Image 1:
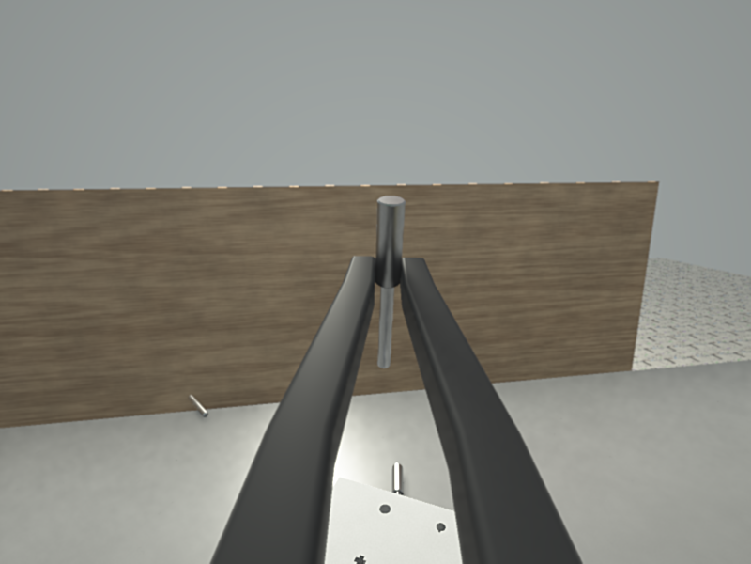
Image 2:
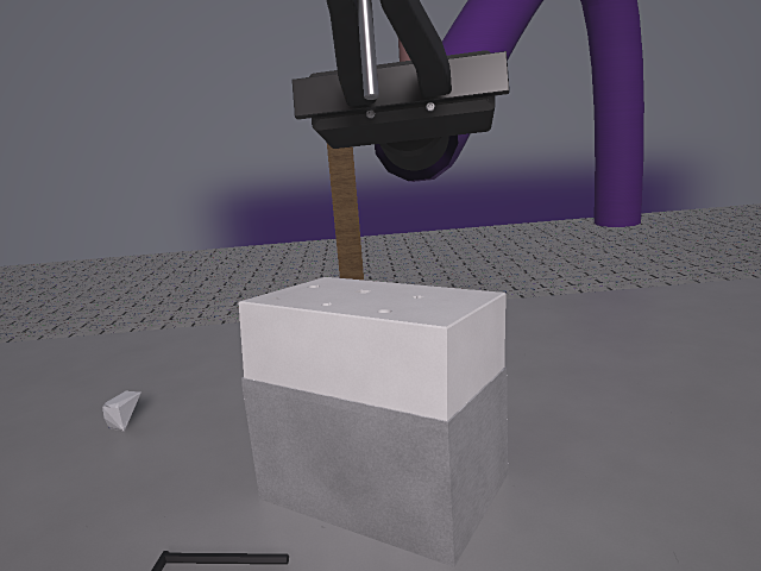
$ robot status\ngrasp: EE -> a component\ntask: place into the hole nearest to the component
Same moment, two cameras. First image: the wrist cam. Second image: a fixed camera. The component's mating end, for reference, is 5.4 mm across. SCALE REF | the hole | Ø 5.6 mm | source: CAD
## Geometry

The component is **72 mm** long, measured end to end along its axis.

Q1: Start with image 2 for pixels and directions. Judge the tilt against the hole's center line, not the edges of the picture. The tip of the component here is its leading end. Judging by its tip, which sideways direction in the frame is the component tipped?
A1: Right
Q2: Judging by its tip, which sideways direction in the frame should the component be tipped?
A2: Left
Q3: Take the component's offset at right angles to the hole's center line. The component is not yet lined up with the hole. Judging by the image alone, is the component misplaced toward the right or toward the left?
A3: Toward the left
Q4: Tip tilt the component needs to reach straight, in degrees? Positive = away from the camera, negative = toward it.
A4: +12°
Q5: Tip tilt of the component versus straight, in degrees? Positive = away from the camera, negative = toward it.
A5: -12°
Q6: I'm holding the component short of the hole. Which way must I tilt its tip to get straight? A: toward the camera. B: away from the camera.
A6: B
